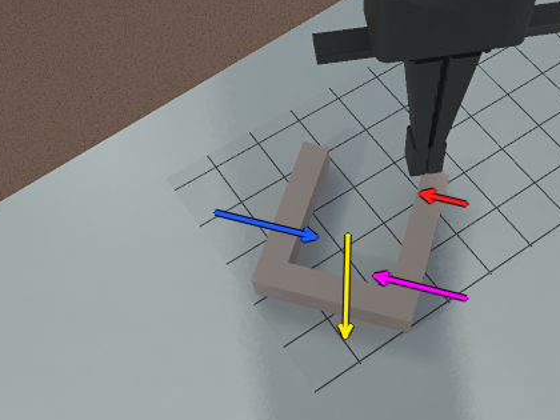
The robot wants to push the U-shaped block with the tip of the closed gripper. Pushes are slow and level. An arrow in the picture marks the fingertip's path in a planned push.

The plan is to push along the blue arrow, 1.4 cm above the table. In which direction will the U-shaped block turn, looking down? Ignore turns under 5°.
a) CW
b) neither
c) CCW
b
